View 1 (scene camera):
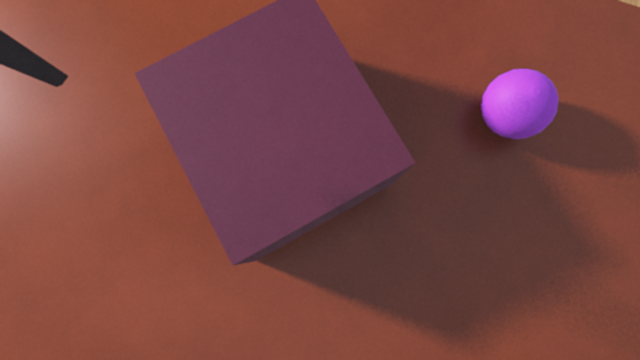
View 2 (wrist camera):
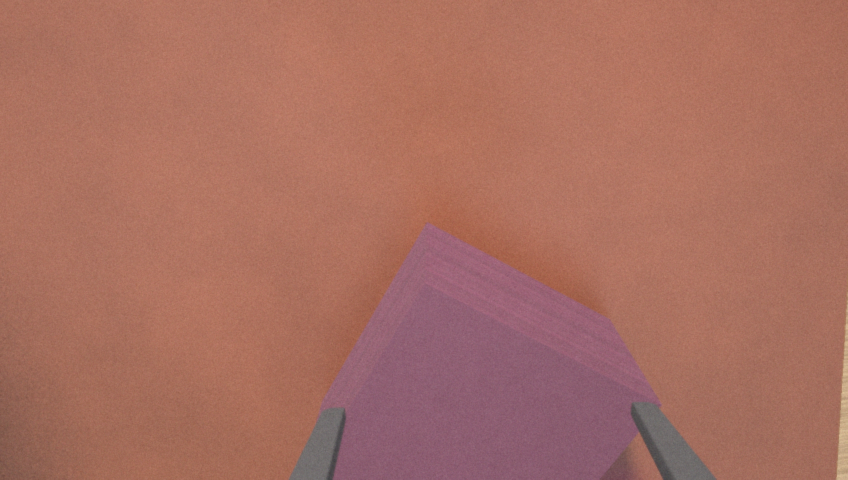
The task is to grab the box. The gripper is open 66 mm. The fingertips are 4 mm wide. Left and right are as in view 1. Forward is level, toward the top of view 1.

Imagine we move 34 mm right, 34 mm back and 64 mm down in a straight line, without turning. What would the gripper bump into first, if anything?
The box
